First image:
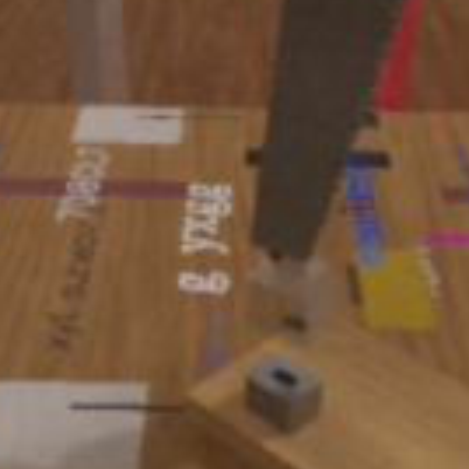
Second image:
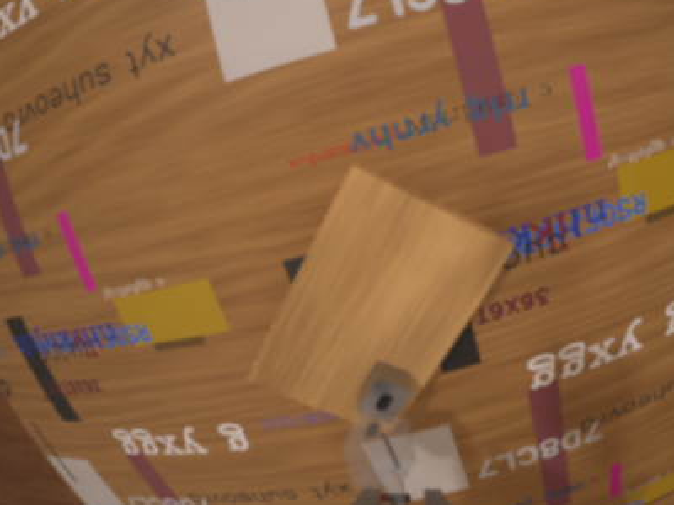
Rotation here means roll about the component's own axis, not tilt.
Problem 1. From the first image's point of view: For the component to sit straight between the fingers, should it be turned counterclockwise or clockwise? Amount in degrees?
counterclockwise, 21°

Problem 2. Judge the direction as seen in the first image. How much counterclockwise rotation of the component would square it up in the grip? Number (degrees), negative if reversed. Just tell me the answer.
21

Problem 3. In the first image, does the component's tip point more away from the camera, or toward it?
away

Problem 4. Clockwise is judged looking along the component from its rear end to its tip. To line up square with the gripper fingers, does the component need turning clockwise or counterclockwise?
counterclockwise
